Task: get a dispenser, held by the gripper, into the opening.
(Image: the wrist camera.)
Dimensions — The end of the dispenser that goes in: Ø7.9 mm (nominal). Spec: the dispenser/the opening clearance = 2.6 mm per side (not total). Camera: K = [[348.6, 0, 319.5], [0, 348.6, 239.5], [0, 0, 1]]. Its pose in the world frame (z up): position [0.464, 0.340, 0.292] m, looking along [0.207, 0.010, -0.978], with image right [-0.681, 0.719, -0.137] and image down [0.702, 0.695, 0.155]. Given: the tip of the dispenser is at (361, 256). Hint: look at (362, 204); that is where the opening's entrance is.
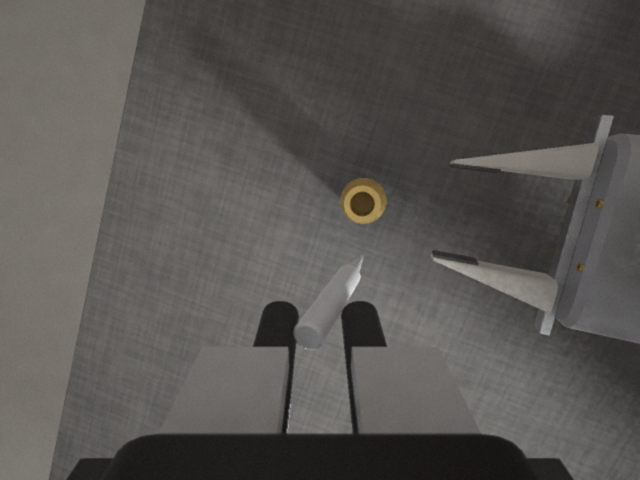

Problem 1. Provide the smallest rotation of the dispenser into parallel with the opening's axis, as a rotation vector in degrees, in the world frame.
[-3, -14, 0]
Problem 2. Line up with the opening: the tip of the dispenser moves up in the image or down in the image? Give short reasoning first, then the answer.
Tip at (361, 256), opening at (362, 204)
Gap along the axis ≈ 8.0 mm
Pushed straight in, it lands at (362, 253)
Its miss has a component of 49.2 px down in the image
Scale that way ≈ 1.87 px/mm
Offset = 49.2 / 1.87 = 26.3 mm
Final answer: up
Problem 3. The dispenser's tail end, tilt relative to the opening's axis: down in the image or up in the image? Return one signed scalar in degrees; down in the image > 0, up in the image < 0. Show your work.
Tip at (361, 256)
50 mm back along its center line: (333, 299)
If it were straight, that would be at (359, 283)
The difference has a component of 18.1 px down in the image
At about 2.55 px/mm, that's 18.1 / 2.55 = 7.1 mm
Its tail end leans asin(7.1 / 50) = 8° that way, so its tip points up in the image
Final answer: 8
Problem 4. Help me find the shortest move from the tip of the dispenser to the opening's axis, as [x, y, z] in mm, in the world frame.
[-18.7, -18.4, 0.0]
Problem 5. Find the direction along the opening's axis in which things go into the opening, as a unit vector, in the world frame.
[0.00, 0.00, -1.00]
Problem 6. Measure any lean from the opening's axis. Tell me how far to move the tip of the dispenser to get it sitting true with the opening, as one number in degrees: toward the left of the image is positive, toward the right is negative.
11°
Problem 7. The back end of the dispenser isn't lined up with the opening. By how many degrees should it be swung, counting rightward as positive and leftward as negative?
+11°
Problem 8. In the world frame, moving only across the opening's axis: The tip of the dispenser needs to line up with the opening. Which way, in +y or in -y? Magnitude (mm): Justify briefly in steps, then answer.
Move right ≈ -0.5 mm, along [-0.69, 0.73, 0.00]
Move down in the image ≈ -26.3 mm, along [0.73, 0.69, 0.00]
y: -0.5 × 0.73 + -26.3 × 0.69 = -18.5 mm
Final answer: -y, 18.5 mm
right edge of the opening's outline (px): (374, 204)
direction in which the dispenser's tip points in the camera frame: [0.33, -0.29, 0.90]
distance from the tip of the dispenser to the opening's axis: 26.3 mm
